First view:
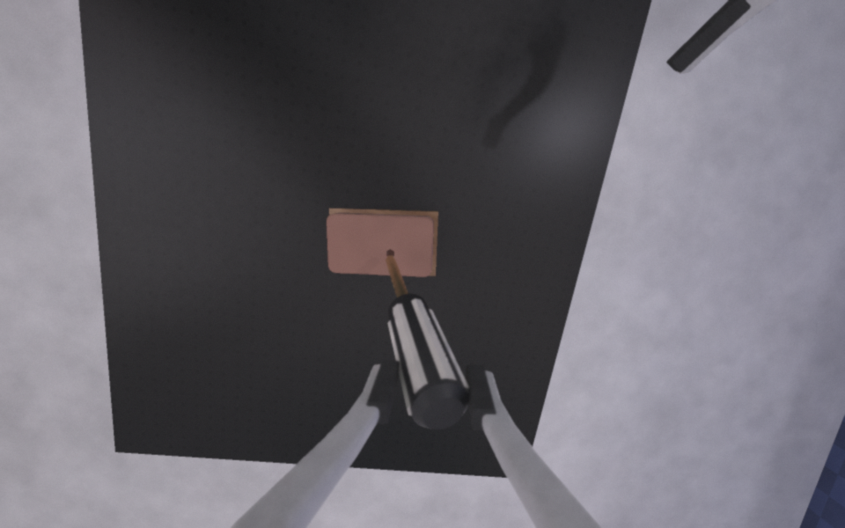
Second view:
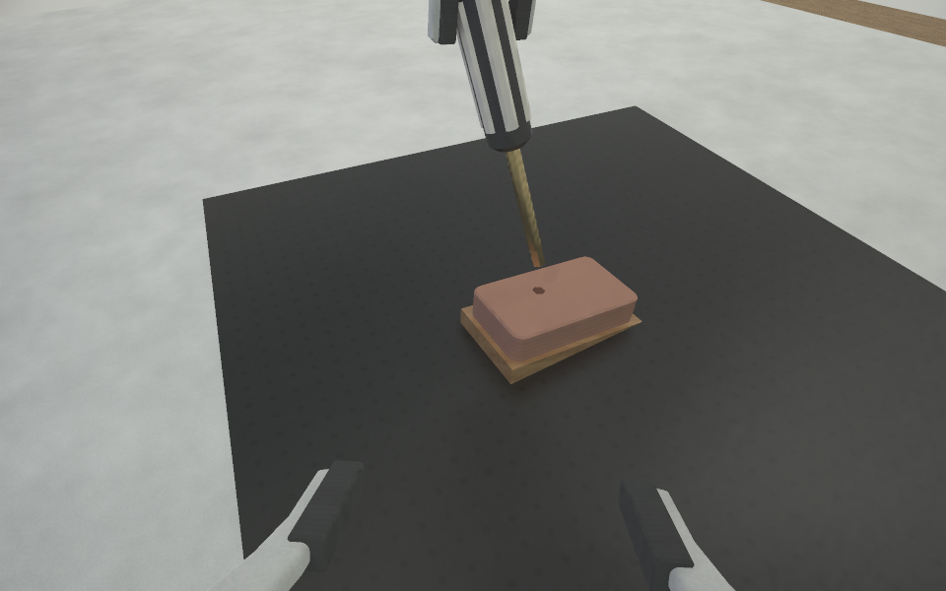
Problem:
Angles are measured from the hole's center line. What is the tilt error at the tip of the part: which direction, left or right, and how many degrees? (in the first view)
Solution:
Left, 16°

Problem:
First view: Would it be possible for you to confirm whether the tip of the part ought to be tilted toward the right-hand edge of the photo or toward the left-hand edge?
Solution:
It ought to be tilted toward the right-hand edge.

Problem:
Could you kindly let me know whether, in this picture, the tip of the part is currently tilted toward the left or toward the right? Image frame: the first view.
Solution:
The tip is tilted toward the left.

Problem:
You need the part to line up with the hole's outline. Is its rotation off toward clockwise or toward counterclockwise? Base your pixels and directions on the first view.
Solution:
It's off toward clockwise.

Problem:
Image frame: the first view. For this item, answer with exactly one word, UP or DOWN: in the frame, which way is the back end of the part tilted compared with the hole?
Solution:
DOWN

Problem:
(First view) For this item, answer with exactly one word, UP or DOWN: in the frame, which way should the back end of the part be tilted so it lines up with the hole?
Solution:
UP

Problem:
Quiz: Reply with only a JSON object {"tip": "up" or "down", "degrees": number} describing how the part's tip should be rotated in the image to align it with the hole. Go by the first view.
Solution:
{"tip": "down", "degrees": 11}

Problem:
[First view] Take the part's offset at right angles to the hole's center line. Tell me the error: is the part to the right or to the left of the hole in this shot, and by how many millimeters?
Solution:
To the right, 2.6 millimeters
